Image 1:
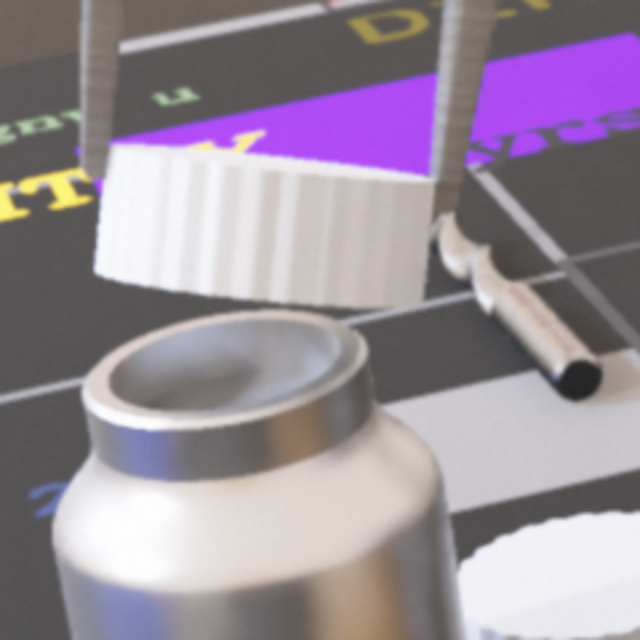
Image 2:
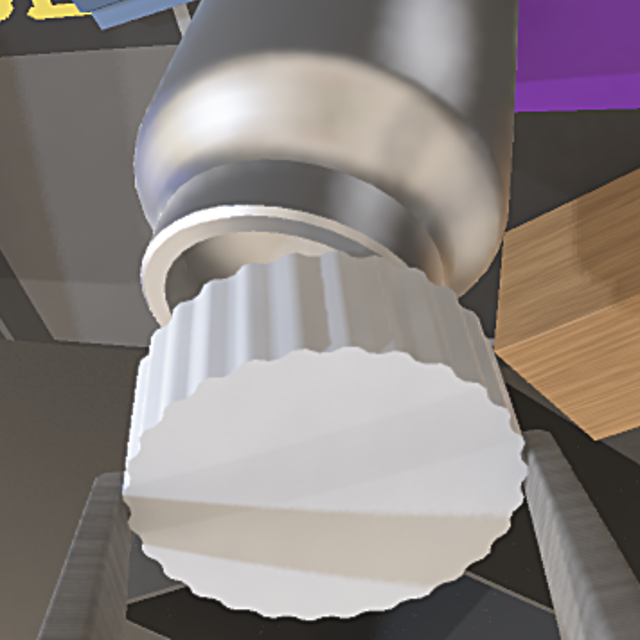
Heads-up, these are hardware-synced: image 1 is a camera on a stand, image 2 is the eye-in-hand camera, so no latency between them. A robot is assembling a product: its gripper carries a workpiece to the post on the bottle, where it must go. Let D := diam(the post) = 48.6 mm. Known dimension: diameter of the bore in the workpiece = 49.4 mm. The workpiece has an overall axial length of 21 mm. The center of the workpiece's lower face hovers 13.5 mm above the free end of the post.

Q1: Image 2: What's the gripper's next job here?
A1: Swing the workpiece's rear end 12 deg left and 19 deg farther from the camera, pivoting on its leading end. Shift the workpiece 8.4 mm left and 0.7 mm closer to the camera. Then guide it straight on.
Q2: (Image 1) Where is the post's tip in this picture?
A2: [224, 363]
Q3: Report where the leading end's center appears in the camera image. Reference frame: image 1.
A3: [259, 287]
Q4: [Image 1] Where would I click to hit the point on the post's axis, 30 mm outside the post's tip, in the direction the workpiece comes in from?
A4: [195, 198]
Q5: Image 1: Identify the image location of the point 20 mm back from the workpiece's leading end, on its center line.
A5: [271, 168]
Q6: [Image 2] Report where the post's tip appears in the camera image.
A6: [284, 317]
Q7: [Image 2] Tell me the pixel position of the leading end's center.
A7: [317, 402]
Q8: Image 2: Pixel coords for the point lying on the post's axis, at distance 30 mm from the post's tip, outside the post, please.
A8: [237, 480]
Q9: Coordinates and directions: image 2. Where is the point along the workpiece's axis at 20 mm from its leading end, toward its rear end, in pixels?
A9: [327, 498]
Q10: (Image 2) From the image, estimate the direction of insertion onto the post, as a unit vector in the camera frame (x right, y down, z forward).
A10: [0.24, -0.65, 0.72]
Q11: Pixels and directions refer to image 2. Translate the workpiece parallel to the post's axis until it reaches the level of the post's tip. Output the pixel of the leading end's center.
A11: [334, 332]
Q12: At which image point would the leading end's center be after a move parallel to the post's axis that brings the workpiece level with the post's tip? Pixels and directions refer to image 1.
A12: [272, 361]
